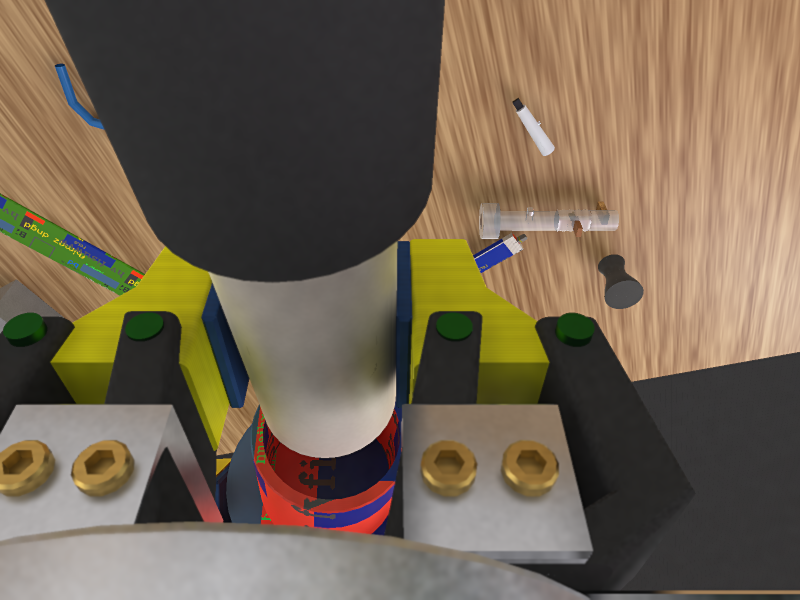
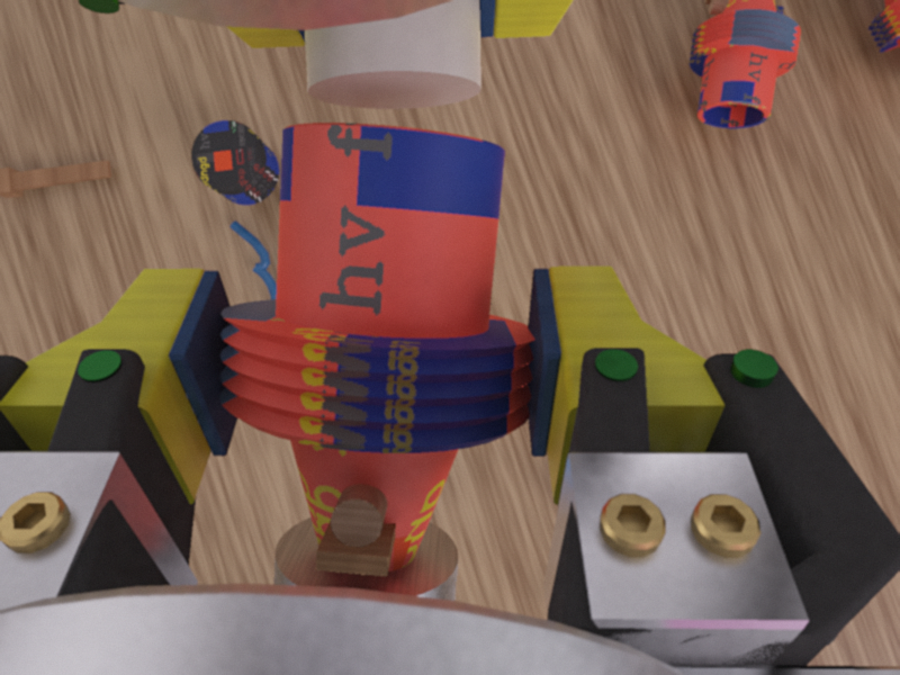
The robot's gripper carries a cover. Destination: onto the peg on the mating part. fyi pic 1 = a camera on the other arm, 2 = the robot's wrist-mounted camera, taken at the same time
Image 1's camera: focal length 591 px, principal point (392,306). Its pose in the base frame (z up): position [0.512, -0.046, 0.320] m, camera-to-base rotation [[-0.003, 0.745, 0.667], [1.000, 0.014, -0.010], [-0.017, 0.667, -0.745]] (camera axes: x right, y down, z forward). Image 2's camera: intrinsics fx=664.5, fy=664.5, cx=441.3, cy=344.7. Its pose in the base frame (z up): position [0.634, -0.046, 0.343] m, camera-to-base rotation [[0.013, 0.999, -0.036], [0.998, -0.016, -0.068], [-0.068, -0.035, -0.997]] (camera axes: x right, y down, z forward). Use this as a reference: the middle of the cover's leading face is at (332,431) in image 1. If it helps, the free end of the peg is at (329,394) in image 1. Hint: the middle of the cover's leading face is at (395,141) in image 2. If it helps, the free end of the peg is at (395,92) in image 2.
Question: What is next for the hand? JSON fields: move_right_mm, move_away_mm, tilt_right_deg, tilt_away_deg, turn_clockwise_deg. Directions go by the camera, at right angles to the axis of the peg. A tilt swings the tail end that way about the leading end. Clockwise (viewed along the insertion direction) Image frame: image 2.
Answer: {"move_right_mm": 0.2, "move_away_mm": 3.8, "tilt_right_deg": 6, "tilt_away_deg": -1, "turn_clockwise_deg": 0}
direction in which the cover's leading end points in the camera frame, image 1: [0.11, -0.59, -0.80]
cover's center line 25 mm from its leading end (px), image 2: (383,321)
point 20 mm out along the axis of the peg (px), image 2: (400,235)
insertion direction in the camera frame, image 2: [-0.03, -0.99, -0.16]
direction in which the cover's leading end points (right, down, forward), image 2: [0.08, -0.98, -0.18]
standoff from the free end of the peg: 7.2 mm
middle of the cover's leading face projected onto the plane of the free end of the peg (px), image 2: (393,86)
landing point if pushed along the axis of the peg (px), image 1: (329,413)
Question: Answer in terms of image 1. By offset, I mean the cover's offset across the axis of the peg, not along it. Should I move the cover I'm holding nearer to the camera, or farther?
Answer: I should move it farther.
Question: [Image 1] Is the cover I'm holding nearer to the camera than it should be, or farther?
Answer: It's nearer than it should be.
